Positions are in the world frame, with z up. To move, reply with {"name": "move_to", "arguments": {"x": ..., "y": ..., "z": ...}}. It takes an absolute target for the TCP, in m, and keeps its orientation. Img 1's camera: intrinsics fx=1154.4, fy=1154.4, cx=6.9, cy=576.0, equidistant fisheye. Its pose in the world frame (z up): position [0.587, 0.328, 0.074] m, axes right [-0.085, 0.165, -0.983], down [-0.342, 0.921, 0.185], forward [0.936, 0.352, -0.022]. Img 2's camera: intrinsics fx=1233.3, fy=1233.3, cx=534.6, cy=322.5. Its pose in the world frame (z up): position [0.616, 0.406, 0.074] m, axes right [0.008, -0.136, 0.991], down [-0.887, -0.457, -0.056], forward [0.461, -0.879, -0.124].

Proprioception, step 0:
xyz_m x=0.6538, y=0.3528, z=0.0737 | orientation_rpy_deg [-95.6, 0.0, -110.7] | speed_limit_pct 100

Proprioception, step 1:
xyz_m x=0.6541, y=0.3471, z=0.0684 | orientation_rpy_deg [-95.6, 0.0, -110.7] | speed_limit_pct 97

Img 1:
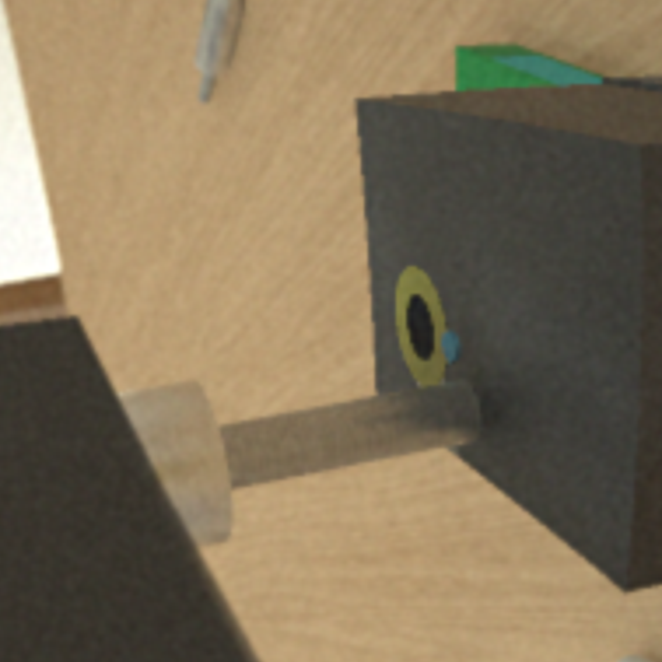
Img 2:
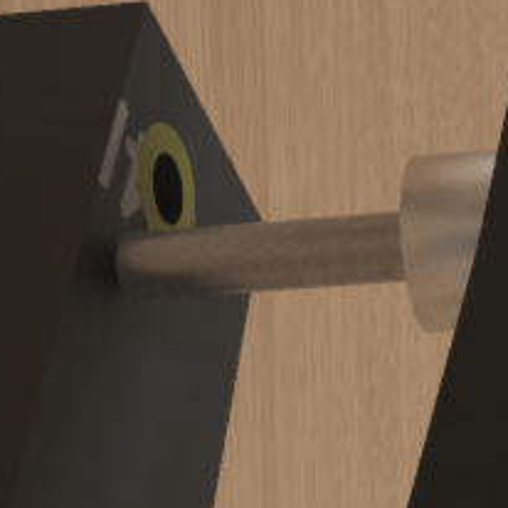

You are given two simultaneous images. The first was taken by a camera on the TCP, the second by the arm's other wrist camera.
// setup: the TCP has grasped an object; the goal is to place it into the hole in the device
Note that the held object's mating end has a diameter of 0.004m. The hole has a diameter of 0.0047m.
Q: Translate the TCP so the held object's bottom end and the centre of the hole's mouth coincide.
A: {"name": "move_to", "arguments": {"x": 0.6623, "y": 0.3430, "z": 0.0682}}

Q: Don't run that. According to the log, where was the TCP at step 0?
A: x=0.6538, y=0.3528, z=0.0737
